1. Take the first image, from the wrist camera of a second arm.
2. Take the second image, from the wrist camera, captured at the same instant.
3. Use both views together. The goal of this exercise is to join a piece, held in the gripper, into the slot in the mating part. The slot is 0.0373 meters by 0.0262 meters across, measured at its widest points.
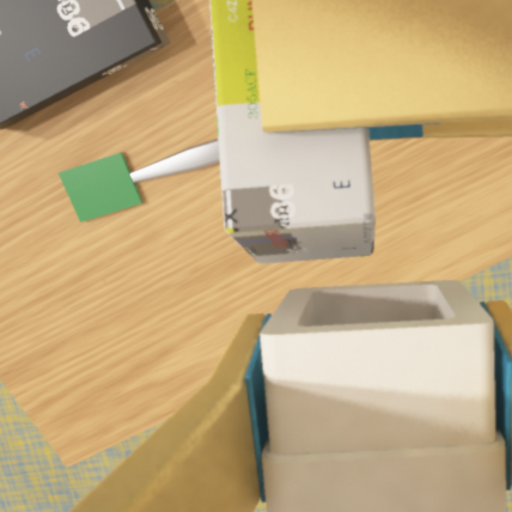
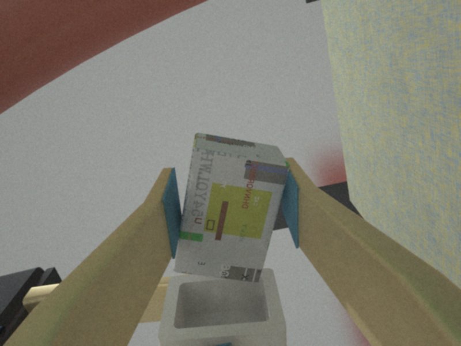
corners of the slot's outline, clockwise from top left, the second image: [179, 283], [262, 276], [270, 320], [172, 329]
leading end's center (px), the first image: [308, 245]
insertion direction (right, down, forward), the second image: [0.08, 0.92, 0.37]

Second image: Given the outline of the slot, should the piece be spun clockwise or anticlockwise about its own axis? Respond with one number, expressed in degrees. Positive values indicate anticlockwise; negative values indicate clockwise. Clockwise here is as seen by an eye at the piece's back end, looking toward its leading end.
-1

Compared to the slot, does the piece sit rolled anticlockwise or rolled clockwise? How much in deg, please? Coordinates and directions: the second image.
1° anticlockwise
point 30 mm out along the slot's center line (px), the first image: [366, 137]

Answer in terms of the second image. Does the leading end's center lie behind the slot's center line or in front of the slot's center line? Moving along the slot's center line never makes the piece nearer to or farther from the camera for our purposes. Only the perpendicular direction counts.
behind
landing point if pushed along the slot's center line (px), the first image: [312, 307]
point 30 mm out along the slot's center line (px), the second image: [214, 238]
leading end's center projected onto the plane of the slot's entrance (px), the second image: [218, 282]

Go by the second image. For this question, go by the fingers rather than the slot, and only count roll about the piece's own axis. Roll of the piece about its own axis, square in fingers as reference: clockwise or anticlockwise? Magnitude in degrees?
1° anticlockwise
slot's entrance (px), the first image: [375, 302]

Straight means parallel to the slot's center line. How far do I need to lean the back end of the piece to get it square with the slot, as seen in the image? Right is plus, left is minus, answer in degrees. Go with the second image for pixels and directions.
-15°

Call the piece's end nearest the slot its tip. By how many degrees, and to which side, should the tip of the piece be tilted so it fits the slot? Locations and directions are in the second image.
15° to the right
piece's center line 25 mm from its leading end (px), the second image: [227, 209]

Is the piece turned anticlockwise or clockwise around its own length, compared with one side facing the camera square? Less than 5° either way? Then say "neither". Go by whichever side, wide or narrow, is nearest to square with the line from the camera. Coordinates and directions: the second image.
anticlockwise
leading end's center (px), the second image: [216, 260]
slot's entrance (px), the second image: [221, 300]
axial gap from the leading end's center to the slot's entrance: 11.4 mm

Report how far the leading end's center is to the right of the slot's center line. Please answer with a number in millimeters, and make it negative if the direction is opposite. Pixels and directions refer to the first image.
-11.6

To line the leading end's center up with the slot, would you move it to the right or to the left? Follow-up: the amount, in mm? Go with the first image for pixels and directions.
11.6 mm right
